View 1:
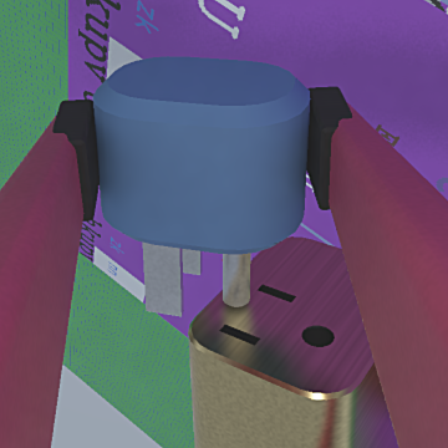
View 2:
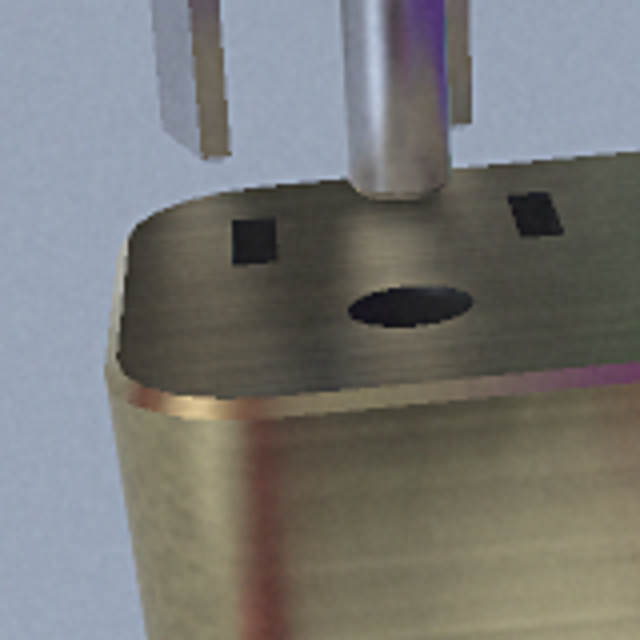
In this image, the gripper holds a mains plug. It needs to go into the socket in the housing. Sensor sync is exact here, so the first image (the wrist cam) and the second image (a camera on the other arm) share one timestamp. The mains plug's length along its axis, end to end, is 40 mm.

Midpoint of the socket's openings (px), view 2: (402, 262)
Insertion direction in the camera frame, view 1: [0.06, 0.89, 0.46]
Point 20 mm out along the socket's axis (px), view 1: (287, 222)
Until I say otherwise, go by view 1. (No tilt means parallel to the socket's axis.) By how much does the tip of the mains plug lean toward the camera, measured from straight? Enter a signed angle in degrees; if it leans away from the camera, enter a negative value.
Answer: 2.3°
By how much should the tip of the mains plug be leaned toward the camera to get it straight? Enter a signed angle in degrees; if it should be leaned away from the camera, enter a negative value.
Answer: -2.3°
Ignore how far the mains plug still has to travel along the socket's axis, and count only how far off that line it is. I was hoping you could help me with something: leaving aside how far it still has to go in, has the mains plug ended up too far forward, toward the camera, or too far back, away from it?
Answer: back
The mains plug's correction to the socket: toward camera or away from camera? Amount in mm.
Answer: Toward camera, 7 mm.
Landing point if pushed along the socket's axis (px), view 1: (203, 297)
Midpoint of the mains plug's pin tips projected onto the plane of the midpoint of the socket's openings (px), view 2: (355, 167)
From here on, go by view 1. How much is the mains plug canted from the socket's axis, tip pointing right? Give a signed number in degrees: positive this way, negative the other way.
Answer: -1.4
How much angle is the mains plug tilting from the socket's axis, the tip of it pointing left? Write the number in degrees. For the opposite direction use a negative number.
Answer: 1.4
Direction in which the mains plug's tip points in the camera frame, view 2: [0.02, 0.84, 0.54]
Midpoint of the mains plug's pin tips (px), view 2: (354, 158)
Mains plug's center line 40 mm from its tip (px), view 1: (200, 81)
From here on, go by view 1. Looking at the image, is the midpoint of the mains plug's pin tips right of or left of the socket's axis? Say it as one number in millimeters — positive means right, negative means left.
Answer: -14
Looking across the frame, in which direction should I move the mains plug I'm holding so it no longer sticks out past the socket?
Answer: To the right.
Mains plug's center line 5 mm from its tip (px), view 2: (349, 51)
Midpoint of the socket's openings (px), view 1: (285, 323)
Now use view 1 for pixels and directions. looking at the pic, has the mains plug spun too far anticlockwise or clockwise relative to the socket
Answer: anticlockwise
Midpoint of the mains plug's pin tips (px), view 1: (203, 295)
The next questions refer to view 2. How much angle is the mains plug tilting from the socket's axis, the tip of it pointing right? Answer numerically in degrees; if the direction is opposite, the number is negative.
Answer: -2.7
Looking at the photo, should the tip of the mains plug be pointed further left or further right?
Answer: It should be pointed further right.
